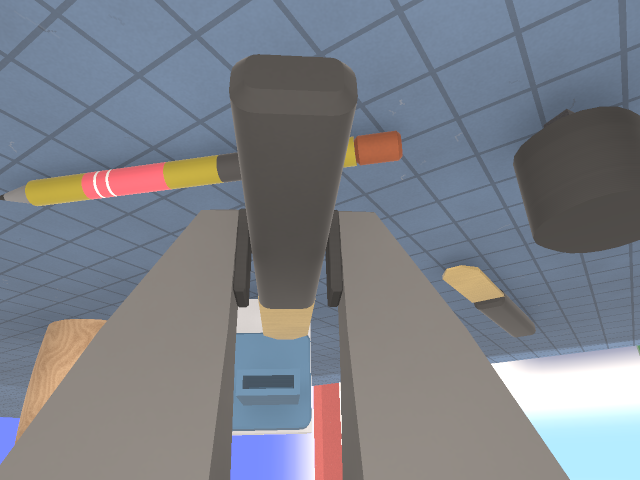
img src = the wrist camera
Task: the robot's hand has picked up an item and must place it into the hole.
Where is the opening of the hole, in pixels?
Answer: (268, 381)

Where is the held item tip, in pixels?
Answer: (285, 338)

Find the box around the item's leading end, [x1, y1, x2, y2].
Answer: [276, 337, 294, 339]

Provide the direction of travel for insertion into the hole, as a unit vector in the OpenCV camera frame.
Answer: [-0.07, 0.45, 0.89]

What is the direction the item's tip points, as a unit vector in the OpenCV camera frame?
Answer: [-0.08, 0.44, 0.89]

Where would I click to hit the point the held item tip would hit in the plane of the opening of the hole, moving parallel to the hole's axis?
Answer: (285, 342)

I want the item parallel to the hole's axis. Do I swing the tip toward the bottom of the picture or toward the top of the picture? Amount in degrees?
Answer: 0 degrees

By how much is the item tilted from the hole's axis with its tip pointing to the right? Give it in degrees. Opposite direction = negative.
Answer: -1

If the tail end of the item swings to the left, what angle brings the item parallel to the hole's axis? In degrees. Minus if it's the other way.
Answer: 1

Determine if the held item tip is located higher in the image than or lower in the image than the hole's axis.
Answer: Higher

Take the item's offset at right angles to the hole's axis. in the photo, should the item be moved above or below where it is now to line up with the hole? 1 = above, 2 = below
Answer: 2
